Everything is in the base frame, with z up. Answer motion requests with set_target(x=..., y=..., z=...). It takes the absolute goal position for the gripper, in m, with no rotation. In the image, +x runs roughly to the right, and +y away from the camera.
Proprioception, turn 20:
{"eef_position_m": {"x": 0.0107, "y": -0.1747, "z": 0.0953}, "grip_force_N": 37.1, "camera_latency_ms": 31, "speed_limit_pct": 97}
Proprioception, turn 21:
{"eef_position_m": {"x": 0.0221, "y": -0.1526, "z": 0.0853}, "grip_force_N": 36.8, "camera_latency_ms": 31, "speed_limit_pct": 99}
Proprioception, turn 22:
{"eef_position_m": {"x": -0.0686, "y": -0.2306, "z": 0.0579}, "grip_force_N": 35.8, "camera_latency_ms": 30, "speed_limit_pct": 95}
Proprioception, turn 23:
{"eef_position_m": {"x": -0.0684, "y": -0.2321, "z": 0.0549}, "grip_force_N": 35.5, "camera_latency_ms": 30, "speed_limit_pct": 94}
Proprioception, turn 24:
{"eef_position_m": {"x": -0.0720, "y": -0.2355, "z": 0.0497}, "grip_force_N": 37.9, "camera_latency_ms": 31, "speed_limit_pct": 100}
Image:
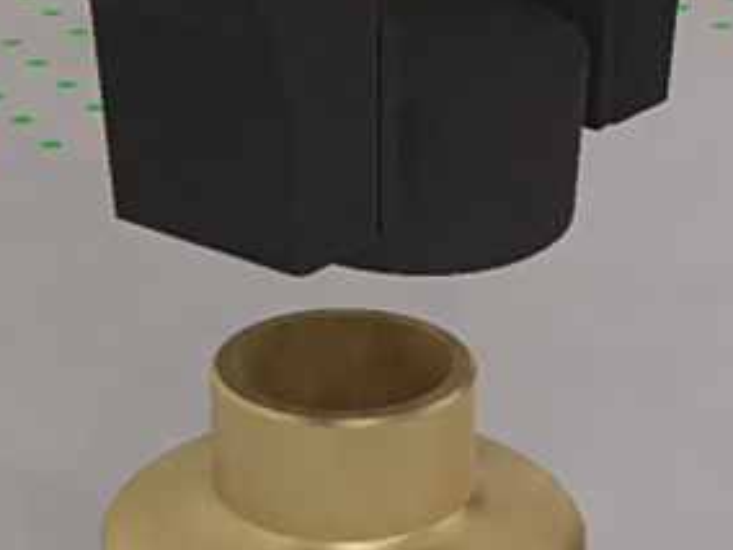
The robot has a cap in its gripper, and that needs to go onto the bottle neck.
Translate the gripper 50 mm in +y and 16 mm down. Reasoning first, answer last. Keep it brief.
Now at {"x": -0.0720, "y": -0.2355, "z": 0.0497}
Move by {"x": 0.0000, "y": 0.0500, "z": -0.0160}
x: -0.0720 + 0.0000 = -0.0720
y: -0.2355 + 0.0500 = -0.1855
z: 0.0497 - 0.0160 = 0.0337
=> set_target(x=-0.0720, y=-0.1855, z=0.0337)

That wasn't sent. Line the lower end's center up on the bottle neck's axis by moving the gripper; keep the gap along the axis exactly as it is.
set_target(x=-0.0775, y=-0.2277, z=0.0497)

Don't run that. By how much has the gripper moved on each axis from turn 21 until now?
{"x": -0.0941, "y": -0.0829, "z": -0.0356}
